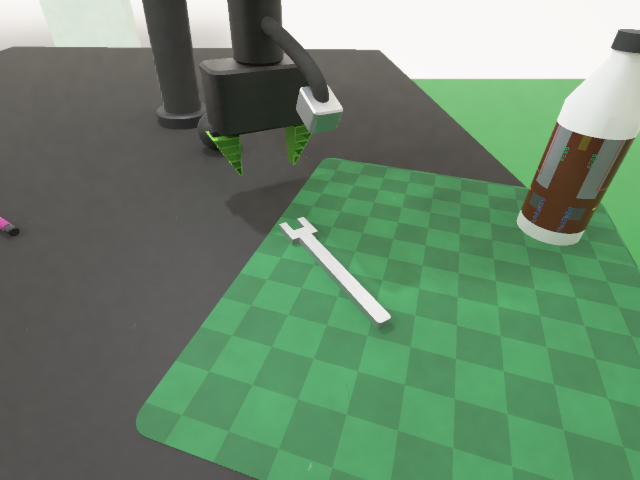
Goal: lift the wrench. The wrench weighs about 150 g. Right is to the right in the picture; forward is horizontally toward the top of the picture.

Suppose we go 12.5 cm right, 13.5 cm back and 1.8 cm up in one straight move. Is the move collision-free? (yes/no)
yes
